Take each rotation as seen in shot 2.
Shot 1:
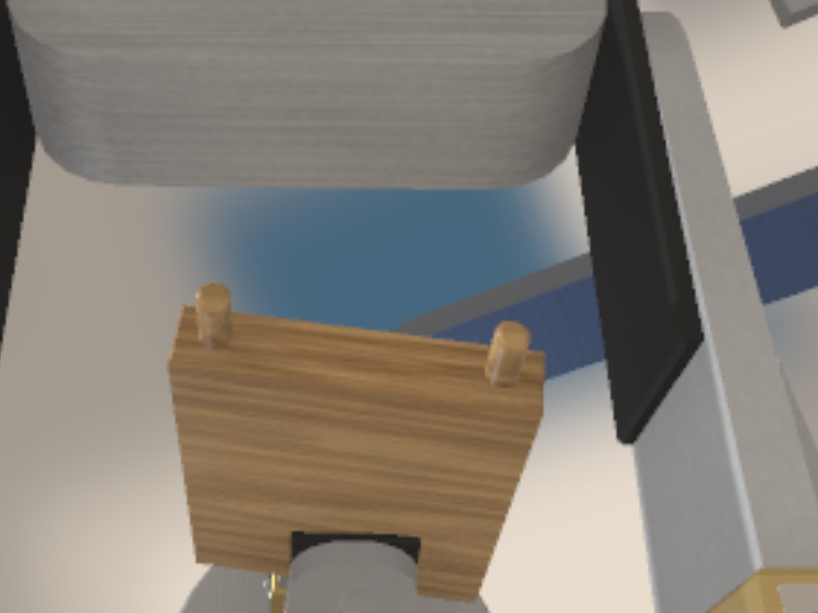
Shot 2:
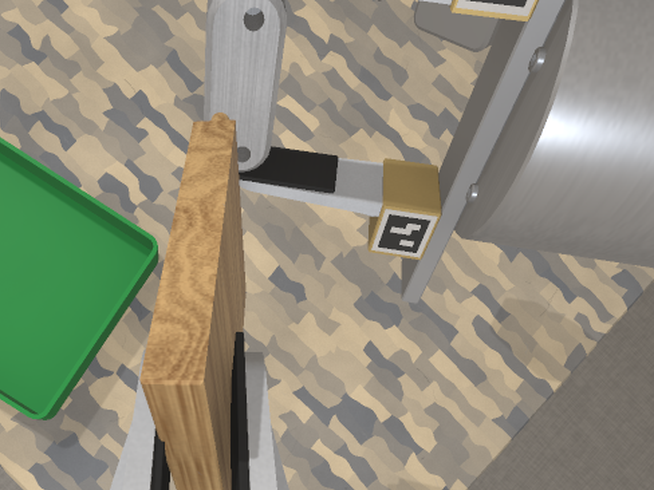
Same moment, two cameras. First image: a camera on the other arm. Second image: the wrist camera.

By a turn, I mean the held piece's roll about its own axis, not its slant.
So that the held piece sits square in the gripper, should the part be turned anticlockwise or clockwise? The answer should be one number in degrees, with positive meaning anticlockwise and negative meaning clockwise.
-7
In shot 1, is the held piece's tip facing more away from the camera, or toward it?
Toward
